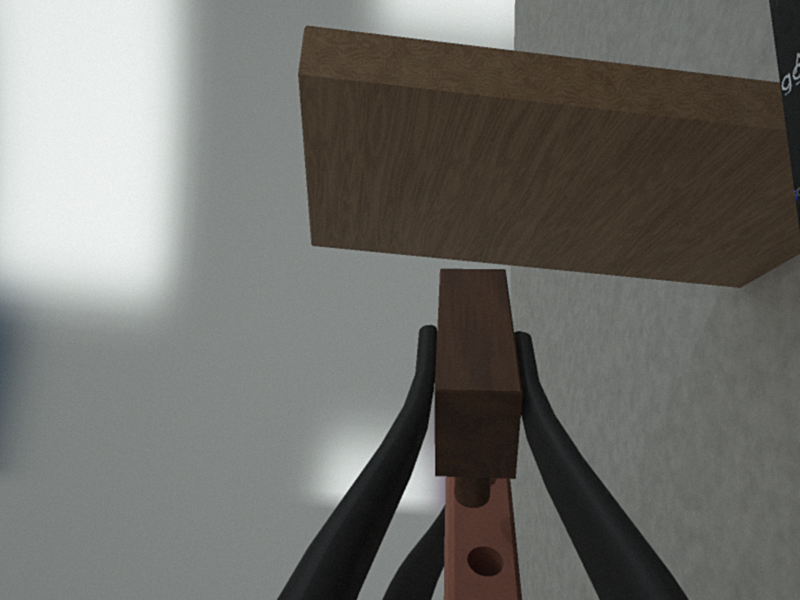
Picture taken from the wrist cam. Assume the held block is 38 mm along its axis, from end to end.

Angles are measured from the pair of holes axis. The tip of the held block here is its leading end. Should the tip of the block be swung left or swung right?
It should be swung left.

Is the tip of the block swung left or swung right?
It's swung right.

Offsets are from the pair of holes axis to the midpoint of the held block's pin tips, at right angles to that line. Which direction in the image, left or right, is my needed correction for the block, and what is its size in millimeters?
Right, 5.1 mm

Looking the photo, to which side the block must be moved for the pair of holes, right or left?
Right

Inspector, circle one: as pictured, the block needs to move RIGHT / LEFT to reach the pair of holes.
Right

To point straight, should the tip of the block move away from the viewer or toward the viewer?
toward

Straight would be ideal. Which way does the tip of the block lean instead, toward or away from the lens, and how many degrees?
Away from the lens, 1.6°

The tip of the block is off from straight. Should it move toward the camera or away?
toward
